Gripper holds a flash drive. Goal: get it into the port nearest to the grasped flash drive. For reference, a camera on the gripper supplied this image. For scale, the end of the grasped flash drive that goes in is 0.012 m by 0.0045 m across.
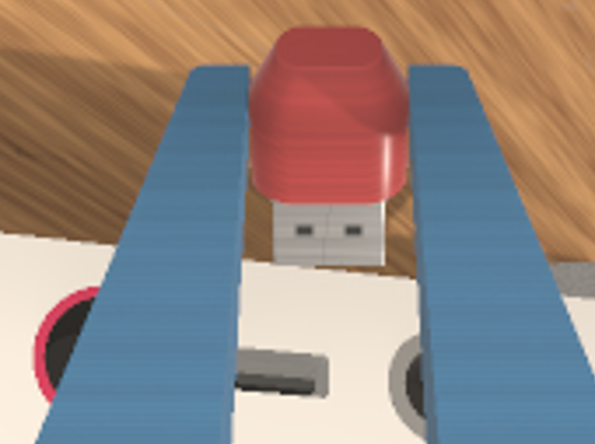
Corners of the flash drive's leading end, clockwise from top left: (275, 235), (382, 235), (384, 266), (273, 266)
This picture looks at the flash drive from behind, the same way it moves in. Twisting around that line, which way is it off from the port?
Clockwise.
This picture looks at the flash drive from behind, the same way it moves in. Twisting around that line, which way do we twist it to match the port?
Counterclockwise.
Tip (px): (329, 251)
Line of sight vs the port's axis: 23 degrees
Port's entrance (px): (278, 372)
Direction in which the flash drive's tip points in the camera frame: [0.00, 0.82, 0.57]
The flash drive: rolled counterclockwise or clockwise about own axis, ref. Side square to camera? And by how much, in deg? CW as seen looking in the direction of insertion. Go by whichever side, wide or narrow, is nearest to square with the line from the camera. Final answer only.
0 degrees
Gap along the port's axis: 24.5 mm
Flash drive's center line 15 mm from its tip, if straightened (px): (373, 198)
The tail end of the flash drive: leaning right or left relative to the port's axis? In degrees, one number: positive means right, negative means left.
-16
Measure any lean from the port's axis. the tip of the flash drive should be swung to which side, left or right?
left
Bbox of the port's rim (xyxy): [227, 346, 328, 398]
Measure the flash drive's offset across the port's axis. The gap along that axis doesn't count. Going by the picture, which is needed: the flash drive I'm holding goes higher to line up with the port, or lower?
lower
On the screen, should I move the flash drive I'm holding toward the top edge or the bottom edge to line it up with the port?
bottom
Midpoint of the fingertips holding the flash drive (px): (328, 76)
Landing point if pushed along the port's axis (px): (269, 321)
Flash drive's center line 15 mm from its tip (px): (329, 152)
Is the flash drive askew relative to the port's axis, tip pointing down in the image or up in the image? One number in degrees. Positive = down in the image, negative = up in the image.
20
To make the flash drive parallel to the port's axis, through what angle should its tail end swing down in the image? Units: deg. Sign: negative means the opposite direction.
20
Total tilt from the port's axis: 27 degrees
